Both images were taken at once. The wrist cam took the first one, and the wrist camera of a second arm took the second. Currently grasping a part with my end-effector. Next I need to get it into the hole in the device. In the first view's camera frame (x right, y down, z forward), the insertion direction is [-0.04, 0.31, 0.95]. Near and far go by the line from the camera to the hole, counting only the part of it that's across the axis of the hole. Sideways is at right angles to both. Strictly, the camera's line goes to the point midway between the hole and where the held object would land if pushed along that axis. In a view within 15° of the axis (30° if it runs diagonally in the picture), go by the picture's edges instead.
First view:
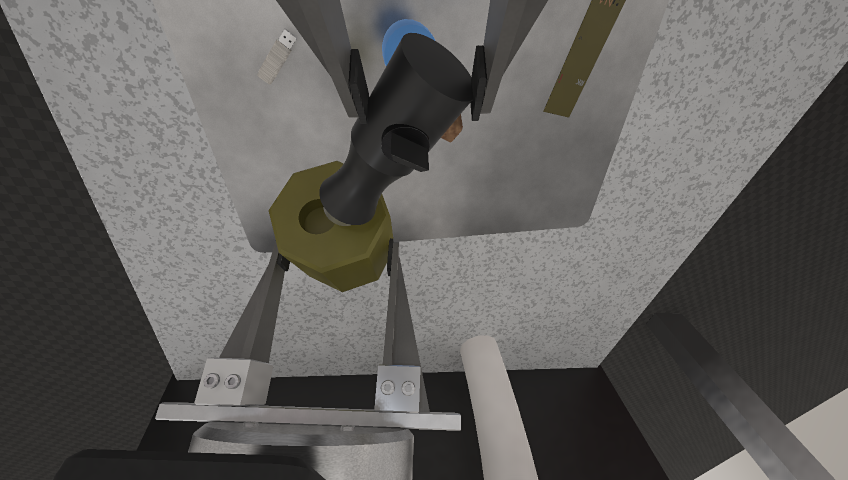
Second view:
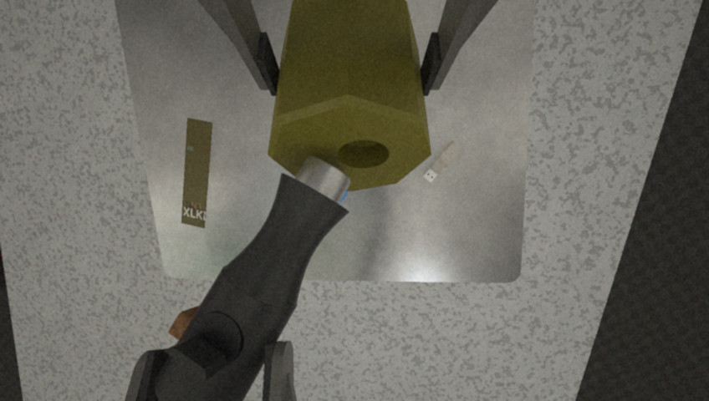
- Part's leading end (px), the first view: [340, 210]
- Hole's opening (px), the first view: [317, 216]
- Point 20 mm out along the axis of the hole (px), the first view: [304, 195]
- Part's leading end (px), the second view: [329, 169]
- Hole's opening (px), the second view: [363, 155]
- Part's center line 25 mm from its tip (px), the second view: [288, 240]
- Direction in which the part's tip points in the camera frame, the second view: [0.49, -0.86, 0.11]
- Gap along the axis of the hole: 4.1 mm
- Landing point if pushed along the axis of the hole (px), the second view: [330, 157]
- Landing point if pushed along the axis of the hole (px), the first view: [342, 214]
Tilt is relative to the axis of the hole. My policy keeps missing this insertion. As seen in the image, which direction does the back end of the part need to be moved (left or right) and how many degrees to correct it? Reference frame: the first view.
Left, 33 degrees
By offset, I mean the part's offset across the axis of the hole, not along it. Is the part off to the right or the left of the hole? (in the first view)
It's off to the right.
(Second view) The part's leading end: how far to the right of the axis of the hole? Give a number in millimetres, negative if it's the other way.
-10.3
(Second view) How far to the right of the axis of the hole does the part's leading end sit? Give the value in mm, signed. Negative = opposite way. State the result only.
-10.3
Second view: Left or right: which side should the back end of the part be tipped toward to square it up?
Right
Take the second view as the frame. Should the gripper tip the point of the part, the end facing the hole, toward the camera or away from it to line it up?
Away from it
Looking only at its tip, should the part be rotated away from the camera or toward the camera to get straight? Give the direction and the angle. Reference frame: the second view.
Away from the camera, 17°
